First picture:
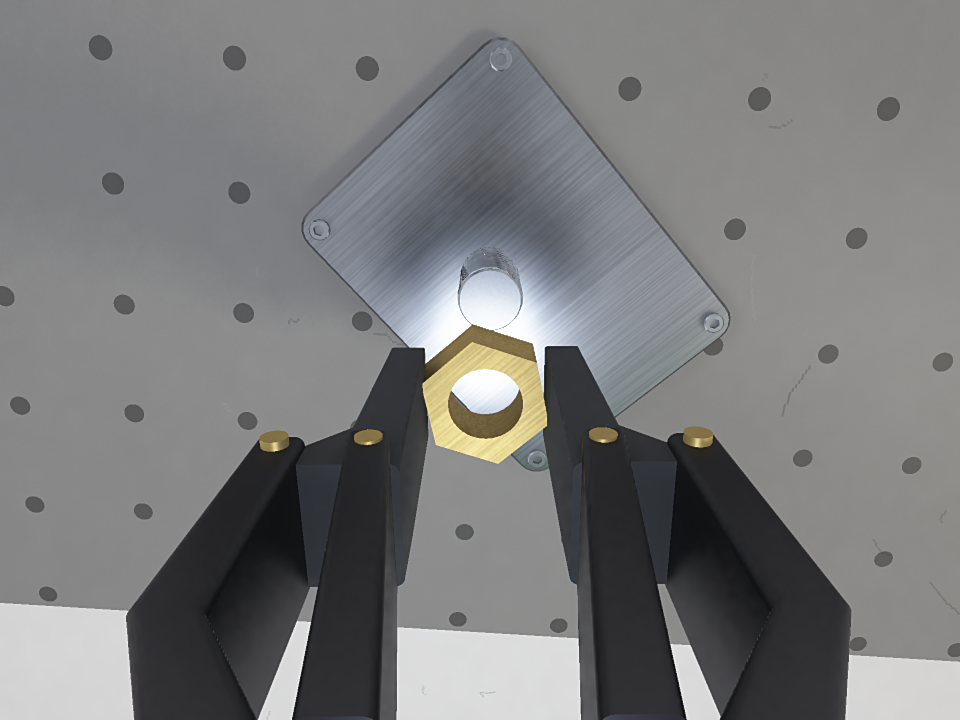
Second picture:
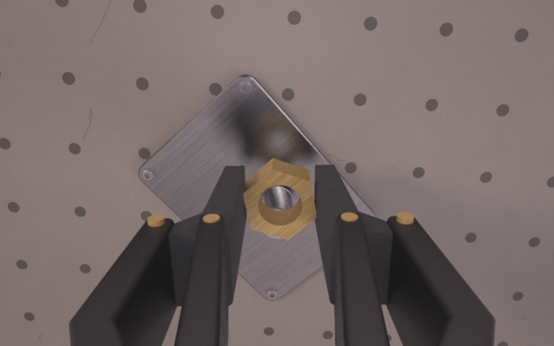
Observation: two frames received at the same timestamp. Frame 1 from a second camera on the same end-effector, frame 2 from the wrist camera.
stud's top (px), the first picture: [490, 300]
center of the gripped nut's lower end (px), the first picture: [485, 382]
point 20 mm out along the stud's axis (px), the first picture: [491, 325]
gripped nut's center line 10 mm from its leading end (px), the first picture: [485, 398]
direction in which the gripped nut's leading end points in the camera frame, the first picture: [0.00, -0.34, 0.94]
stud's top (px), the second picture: [277, 224]
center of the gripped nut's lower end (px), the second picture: [280, 192]
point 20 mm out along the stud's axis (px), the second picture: [277, 247]
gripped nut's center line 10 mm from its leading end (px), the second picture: [280, 201]
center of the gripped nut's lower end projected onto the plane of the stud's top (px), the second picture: [280, 185]
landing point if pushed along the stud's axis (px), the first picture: [484, 371]
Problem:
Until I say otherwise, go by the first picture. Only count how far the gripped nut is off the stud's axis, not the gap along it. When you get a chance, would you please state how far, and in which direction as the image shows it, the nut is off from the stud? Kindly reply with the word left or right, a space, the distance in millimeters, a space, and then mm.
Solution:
left 2 mm
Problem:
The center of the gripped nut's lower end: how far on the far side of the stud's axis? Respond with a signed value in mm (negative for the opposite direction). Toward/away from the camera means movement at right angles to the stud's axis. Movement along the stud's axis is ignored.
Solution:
18
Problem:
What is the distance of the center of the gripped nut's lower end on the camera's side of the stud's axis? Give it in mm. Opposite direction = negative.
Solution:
-18
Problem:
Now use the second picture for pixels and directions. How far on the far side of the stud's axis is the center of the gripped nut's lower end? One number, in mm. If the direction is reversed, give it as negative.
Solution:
-18
